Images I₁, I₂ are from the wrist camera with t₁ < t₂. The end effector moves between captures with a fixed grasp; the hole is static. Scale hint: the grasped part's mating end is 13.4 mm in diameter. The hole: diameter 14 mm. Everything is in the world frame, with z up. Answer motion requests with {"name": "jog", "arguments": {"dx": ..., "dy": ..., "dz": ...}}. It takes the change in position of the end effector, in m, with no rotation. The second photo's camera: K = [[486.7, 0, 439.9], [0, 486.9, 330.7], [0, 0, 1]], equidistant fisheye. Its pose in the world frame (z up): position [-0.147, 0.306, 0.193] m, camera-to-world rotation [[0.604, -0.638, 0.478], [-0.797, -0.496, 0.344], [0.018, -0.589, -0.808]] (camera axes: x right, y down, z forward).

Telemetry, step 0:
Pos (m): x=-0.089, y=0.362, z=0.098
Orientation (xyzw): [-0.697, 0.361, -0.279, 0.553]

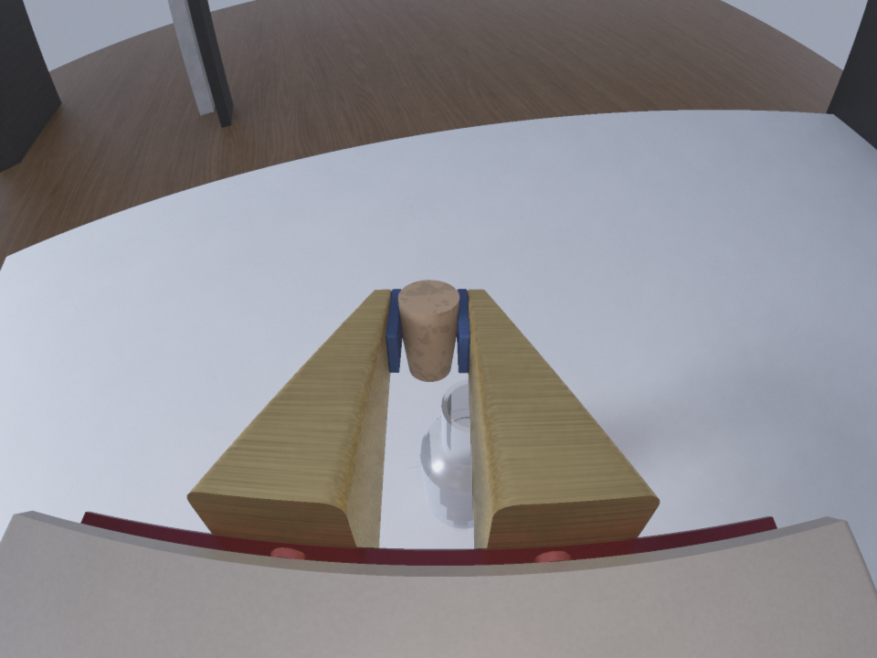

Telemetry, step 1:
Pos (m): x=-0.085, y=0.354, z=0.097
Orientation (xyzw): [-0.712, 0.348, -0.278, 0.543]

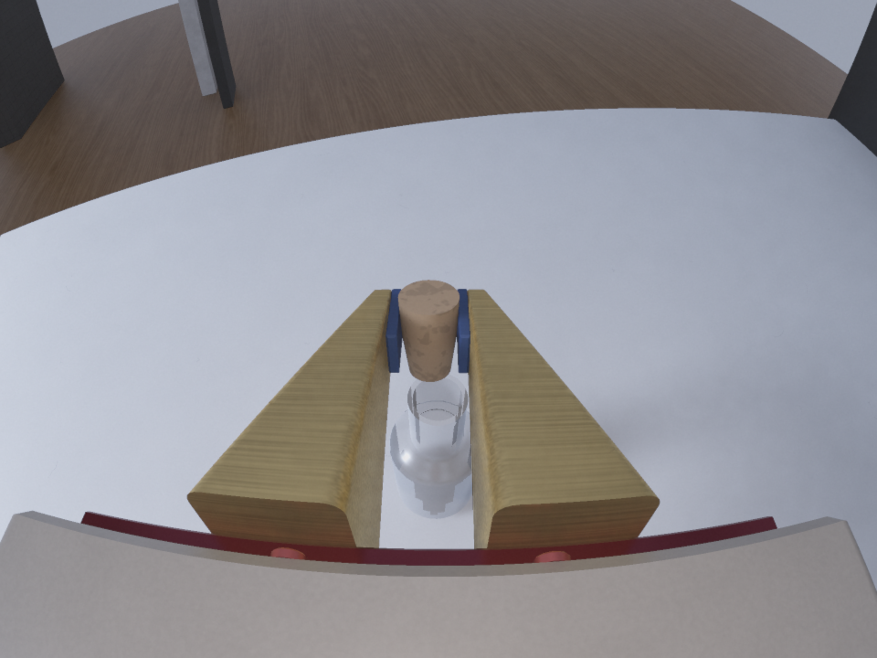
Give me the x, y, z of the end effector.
x=-0.085, y=0.354, z=0.097
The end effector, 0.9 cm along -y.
{"name": "jog", "arguments": {"dx": 0.000, "dy": -0.009, "dz": 0.000}}
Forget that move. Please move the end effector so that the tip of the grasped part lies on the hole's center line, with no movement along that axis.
{"name": "jog", "arguments": {"dx": -0.001, "dy": -0.003, "dz": 0.000}}
